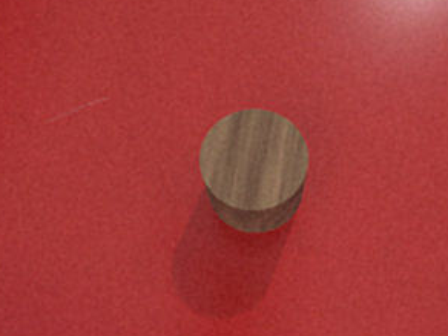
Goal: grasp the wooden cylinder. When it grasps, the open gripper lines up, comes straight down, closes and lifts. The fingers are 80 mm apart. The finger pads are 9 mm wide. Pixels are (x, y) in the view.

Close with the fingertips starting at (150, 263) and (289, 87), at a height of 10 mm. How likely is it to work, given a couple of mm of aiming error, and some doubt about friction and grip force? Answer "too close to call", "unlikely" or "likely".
too close to call
